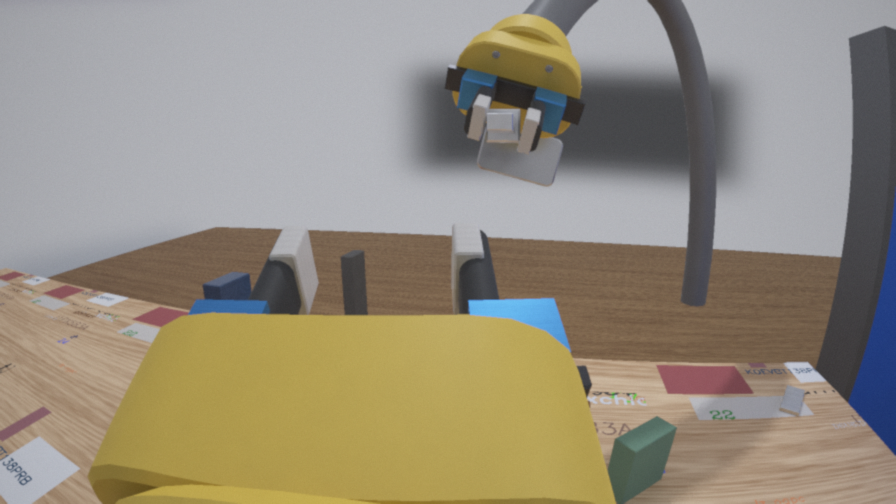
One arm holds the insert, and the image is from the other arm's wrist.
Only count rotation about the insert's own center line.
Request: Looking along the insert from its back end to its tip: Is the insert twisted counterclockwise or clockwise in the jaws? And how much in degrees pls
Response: Clockwise, 15°
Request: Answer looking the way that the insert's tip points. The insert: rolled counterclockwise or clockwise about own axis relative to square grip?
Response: Clockwise
